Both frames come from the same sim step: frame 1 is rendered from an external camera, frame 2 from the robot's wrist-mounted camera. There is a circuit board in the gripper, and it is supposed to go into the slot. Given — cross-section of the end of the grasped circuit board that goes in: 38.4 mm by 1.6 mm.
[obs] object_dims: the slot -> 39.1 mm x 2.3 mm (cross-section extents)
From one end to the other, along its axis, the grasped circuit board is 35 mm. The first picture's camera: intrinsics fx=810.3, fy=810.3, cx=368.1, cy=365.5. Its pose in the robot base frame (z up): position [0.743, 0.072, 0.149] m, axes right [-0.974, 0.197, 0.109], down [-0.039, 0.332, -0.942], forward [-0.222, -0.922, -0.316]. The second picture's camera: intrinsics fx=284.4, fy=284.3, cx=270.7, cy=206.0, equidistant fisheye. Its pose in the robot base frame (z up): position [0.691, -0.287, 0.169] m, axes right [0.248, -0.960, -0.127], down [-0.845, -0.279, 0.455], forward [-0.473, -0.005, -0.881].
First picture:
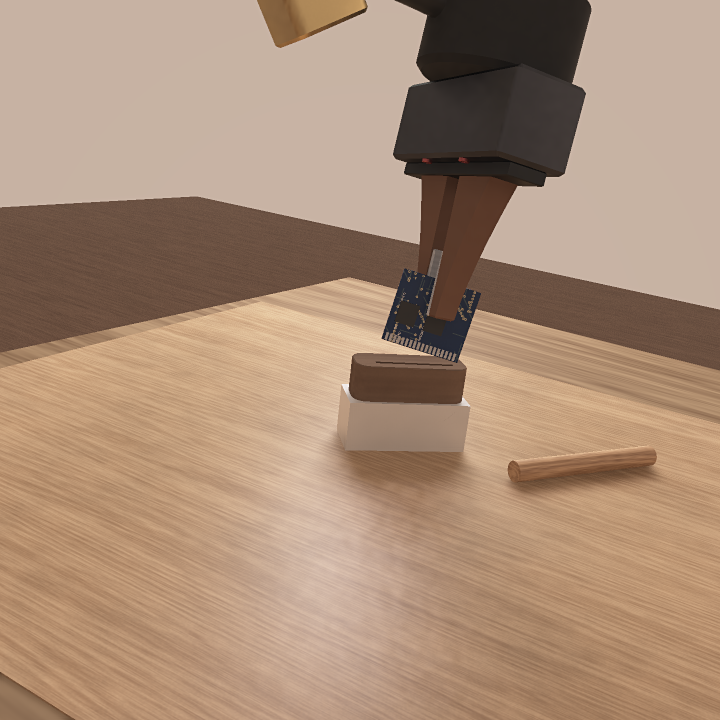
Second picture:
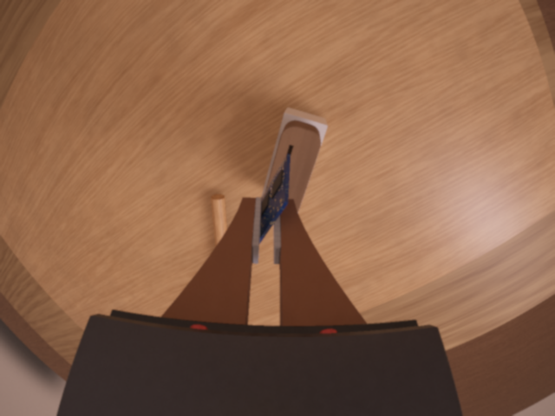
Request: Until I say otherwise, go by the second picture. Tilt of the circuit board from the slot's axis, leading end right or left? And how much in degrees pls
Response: 6.0° left
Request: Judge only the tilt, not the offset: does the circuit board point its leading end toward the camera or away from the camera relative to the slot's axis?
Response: toward
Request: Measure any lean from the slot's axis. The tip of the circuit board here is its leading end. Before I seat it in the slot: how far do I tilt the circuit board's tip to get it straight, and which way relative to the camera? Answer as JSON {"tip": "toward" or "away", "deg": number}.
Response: {"tip": "away", "deg": 13.3}
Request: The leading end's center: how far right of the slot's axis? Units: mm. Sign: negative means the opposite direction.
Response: -4.3
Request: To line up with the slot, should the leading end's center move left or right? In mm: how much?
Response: 4.3 mm right
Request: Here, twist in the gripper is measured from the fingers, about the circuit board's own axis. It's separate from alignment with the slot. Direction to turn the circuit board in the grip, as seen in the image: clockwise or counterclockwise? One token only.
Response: counterclockwise
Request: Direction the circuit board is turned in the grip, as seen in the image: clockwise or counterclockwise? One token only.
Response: clockwise
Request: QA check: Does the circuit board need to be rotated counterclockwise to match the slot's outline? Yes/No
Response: Yes
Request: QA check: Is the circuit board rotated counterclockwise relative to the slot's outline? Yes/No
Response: No
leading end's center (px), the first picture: [419, 350]
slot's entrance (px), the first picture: [414, 363]
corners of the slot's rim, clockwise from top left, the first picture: [375, 361], [452, 364], [453, 366], [376, 363]
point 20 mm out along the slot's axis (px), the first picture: [420, 324]
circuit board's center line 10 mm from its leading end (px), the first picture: [425, 331]
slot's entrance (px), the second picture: [281, 178]
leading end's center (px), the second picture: [272, 182]
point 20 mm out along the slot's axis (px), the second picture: [277, 194]
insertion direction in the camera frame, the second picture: [0.13, -0.46, 0.88]
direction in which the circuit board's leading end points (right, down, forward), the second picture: [0.08, -0.66, 0.74]
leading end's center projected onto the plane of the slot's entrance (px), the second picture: [274, 176]
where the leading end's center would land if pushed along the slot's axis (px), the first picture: [417, 366]
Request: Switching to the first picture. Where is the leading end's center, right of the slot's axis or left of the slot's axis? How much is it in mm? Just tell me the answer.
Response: 1.3 mm right
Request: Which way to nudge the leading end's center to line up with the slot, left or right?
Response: left
